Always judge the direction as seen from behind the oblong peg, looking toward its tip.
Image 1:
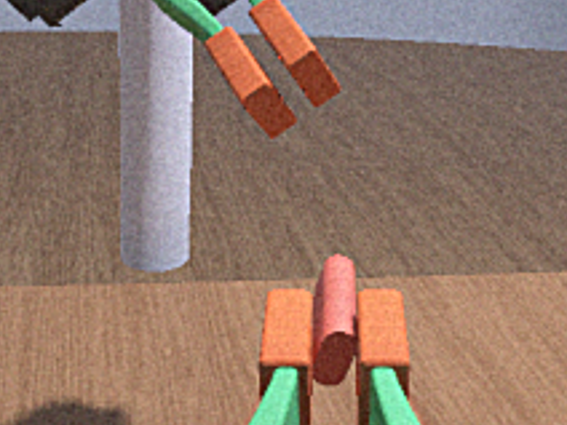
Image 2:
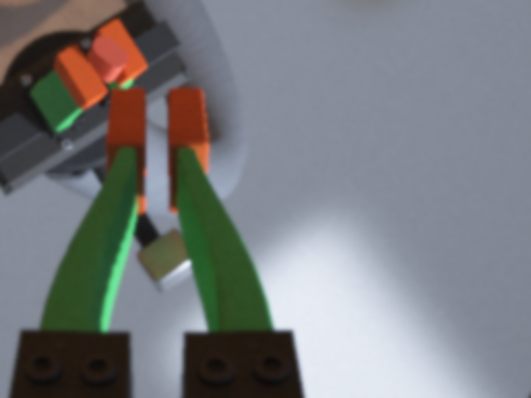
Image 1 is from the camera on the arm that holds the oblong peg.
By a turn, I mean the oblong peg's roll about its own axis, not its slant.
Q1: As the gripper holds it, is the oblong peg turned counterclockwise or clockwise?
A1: Clockwise
